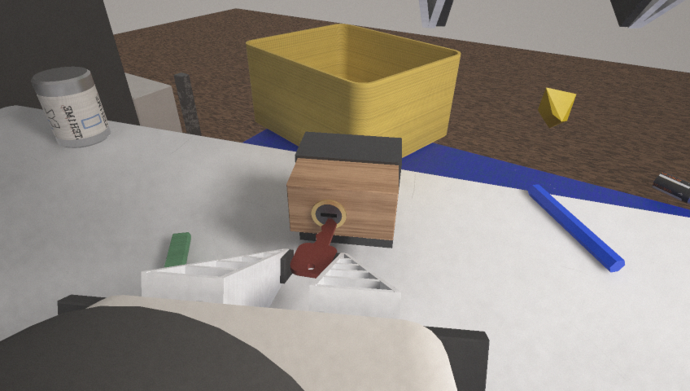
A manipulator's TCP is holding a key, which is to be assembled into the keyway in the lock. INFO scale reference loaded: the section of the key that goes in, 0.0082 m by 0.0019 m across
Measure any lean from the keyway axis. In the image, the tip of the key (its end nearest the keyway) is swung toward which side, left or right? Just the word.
right
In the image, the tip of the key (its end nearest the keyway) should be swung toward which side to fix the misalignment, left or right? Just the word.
left
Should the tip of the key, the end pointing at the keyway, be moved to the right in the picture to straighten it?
No
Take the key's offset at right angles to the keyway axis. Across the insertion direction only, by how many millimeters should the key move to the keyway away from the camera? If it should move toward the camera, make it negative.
-2.7 mm
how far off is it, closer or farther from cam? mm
farther, 2.7 mm
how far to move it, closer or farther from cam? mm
closer, 2.7 mm
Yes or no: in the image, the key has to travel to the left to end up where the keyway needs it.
Yes
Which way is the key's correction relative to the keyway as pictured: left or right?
Left
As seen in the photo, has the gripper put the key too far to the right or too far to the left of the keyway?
It has put it too far to the right.
